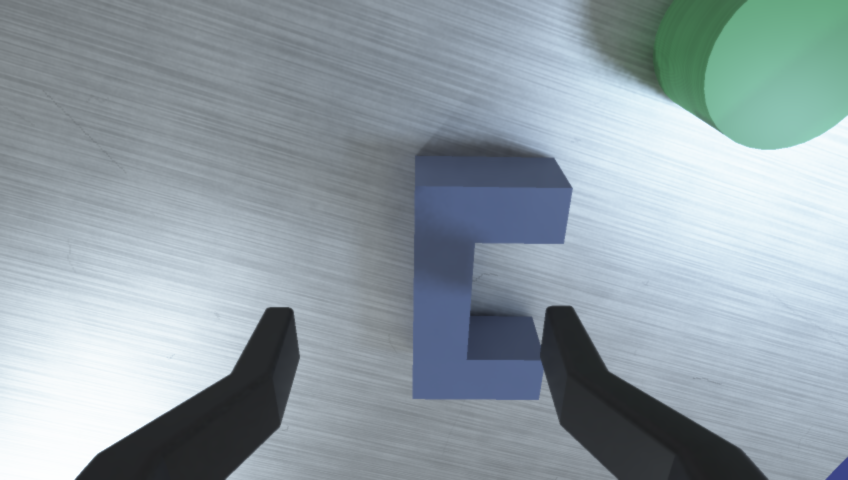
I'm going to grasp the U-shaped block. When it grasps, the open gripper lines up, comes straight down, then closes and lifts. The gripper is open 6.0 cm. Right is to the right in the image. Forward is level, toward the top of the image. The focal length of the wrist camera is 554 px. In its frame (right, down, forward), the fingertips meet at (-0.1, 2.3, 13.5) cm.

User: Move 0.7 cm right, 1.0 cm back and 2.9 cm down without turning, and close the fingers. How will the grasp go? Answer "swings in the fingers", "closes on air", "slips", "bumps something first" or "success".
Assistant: success
